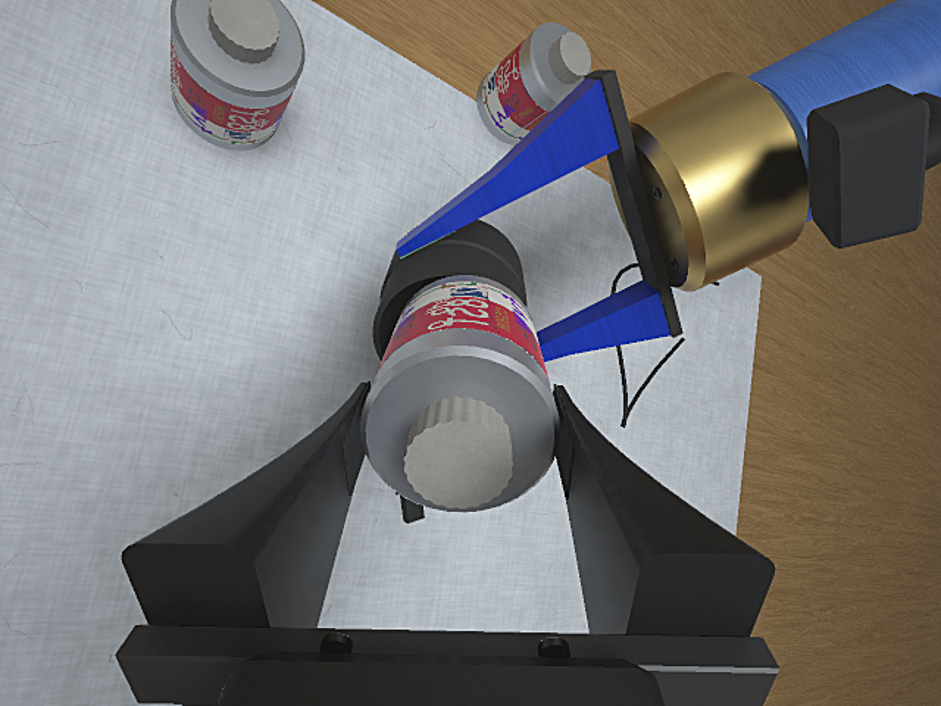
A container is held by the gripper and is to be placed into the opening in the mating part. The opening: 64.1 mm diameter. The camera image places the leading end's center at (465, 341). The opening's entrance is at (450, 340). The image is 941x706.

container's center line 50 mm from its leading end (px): (462, 402)
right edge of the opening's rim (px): (521, 346)
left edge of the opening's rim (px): (378, 335)
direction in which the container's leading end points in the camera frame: [0.01, -0.43, 0.90]
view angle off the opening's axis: 35°
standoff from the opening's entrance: 8.5 mm
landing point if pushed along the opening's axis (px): (466, 330)
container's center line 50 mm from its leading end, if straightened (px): (461, 424)

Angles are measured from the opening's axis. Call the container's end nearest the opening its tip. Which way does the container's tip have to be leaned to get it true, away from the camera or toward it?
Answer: Toward

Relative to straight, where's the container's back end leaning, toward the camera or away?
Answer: It's leaning toward the camera.

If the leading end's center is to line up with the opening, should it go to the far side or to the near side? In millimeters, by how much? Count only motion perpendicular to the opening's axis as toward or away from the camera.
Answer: far side, 6.4 mm

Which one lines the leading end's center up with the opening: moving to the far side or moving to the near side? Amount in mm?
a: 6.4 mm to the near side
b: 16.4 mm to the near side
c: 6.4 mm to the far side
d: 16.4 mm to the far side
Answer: c

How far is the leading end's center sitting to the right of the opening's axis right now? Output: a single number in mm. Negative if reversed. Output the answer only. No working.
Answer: +6.7

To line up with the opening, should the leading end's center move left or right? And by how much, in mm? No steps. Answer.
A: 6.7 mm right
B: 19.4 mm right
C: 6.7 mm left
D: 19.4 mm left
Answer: C
